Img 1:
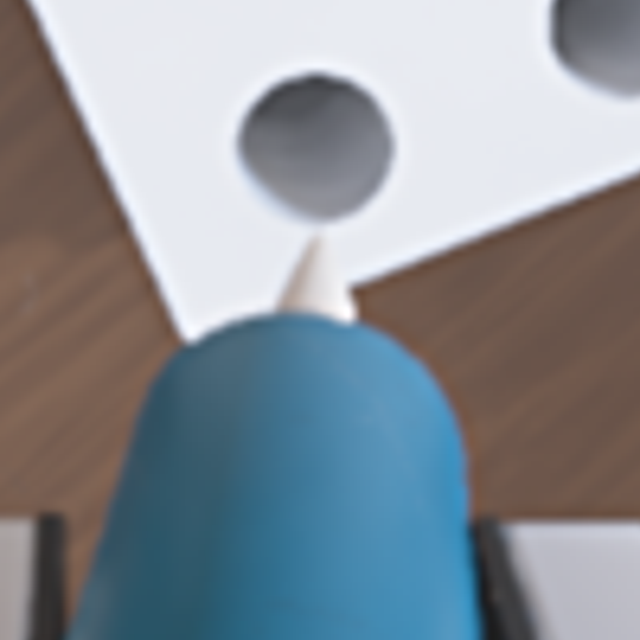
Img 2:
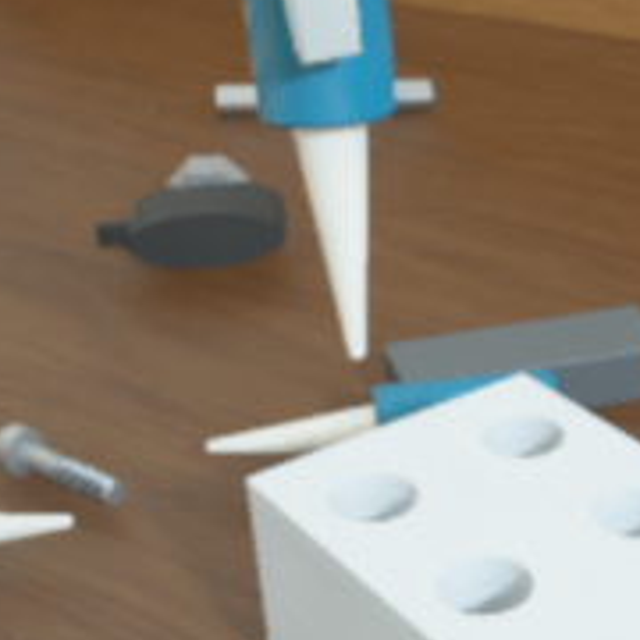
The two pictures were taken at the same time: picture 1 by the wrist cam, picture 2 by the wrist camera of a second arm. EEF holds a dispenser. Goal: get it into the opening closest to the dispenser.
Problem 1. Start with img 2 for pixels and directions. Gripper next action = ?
Tilt the dispenser's rear end 8° to the near side, pivoting on its tip. Shift the dispenser 2.1 mm to the near side. Then guide it straight in.
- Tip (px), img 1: (319, 246)
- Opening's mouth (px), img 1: (314, 149)
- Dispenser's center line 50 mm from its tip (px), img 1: (286, 544)
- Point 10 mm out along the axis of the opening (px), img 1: (325, 180)
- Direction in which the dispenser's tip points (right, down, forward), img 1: [0.17, -0.22, 0.96]
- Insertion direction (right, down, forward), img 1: [0.03, -0.21, 0.98]
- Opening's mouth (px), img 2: (373, 497)
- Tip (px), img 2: (357, 354)
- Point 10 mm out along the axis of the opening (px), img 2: (369, 448)
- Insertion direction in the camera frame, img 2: [0.00, 0.86, 0.51]
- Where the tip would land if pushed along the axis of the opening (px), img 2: (369, 491)
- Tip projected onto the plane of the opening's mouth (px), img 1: (292, 154)
